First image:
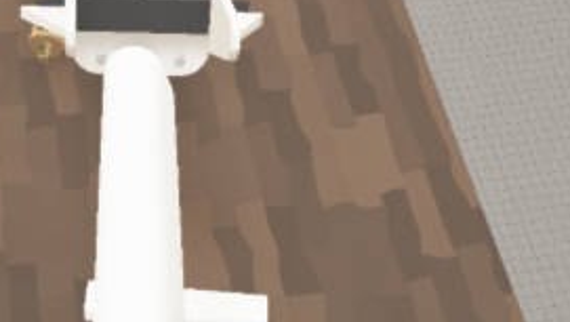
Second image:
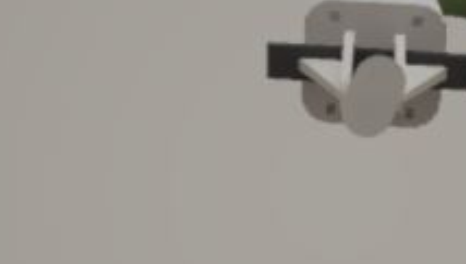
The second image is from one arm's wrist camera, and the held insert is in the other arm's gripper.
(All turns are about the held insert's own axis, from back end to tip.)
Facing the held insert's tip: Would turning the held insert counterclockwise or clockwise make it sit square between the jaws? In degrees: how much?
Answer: counterclockwise, 19.4 degrees
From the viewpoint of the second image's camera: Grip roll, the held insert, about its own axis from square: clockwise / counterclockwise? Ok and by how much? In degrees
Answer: clockwise, 19.4 degrees
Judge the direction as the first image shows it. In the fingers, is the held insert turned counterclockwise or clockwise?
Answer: counterclockwise
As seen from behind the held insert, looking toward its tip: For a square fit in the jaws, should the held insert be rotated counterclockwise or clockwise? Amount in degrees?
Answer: clockwise, 19.4 degrees
